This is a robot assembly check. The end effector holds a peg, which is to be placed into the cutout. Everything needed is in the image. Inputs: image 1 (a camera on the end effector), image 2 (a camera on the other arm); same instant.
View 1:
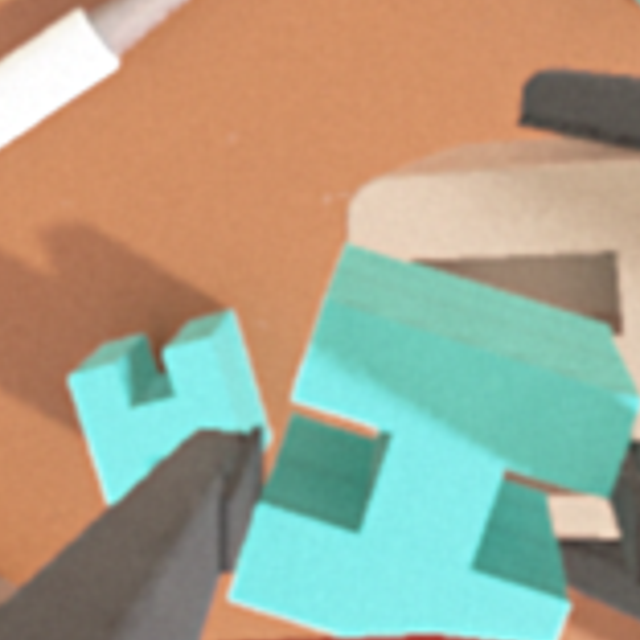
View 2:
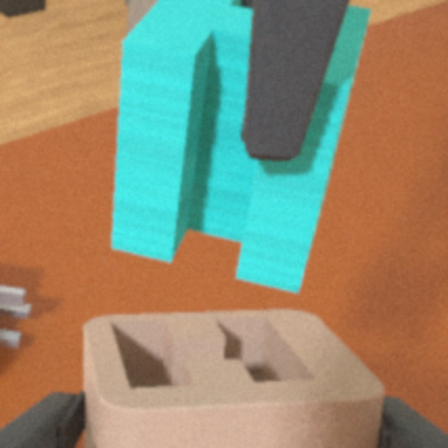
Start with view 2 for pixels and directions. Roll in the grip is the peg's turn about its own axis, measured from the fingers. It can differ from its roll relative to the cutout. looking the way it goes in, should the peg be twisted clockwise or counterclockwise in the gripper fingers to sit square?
counterclockwise
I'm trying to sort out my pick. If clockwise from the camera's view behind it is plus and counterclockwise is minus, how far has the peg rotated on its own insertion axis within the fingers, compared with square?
17°
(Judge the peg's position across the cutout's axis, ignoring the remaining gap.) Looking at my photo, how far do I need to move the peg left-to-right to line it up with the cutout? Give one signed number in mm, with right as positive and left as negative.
-2.7 mm
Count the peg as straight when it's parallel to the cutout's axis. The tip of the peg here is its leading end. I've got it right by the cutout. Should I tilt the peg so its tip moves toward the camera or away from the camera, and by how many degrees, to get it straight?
Tip toward the camera, 20°
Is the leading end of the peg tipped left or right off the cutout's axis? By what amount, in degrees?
Left, 5 degrees
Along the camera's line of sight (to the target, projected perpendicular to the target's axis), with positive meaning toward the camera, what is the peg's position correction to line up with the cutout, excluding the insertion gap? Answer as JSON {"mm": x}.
{"mm": 1.2}
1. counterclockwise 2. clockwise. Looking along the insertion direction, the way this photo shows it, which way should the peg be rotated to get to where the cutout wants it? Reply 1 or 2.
1
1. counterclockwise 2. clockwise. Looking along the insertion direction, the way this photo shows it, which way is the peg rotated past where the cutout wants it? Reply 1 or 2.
2
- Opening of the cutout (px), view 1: x=506, y=377
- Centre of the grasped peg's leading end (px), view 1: x=434, y=409
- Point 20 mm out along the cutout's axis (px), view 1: x=457, y=418
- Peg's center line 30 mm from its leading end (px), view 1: x=432, y=480
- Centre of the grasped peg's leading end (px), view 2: x=225, y=220
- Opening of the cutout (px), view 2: x=205, y=348
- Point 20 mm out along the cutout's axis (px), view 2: x=209, y=251
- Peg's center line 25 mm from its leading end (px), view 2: x=244, y=97
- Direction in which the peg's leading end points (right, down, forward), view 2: [-0.09, 0.75, 0.66]
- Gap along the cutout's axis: 25.9 mm
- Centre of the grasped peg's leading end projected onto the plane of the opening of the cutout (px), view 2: x=218, y=346
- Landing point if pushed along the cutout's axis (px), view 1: x=500, y=357
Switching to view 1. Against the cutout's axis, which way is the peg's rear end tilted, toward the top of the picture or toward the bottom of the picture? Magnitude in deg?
Up, 3 degrees
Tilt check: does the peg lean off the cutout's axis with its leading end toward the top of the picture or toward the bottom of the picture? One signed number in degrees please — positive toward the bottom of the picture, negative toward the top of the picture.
3
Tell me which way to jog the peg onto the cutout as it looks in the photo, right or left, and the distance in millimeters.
Right, 0.9 millimeters
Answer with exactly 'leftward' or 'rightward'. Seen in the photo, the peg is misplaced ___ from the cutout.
leftward
